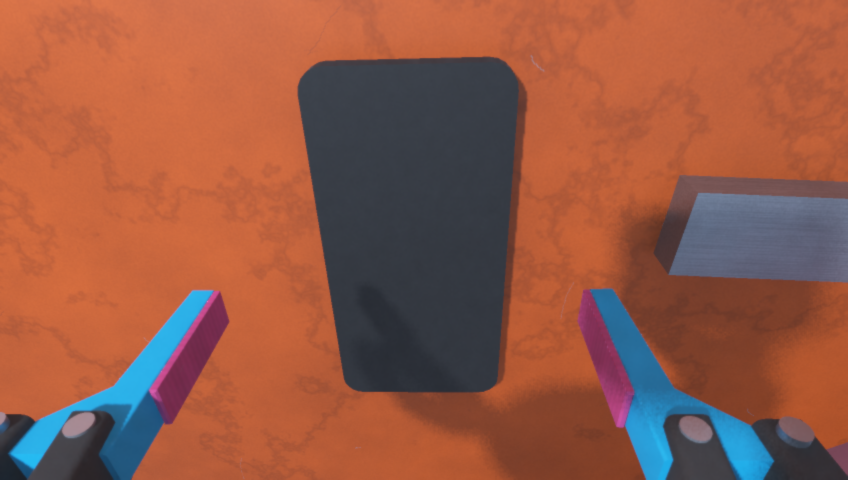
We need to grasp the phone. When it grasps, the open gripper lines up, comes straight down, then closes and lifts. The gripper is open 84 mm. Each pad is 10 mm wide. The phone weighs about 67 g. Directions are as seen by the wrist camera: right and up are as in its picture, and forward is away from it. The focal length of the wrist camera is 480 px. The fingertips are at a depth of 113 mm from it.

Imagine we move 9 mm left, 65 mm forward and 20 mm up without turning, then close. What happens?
A finger hits the phone on the way in.

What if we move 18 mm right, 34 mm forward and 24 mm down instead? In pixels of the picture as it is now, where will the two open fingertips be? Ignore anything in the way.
(329, 366) and (602, 367)

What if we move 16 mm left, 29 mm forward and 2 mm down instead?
(212, 298) and (494, 297)

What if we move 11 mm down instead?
(225, 351) and (579, 351)

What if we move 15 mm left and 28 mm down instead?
(161, 420) and (513, 423)

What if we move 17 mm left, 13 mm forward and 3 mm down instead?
(181, 310) and (499, 310)

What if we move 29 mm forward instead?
(265, 292) and (547, 291)

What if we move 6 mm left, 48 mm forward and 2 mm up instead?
(267, 281) and (516, 280)
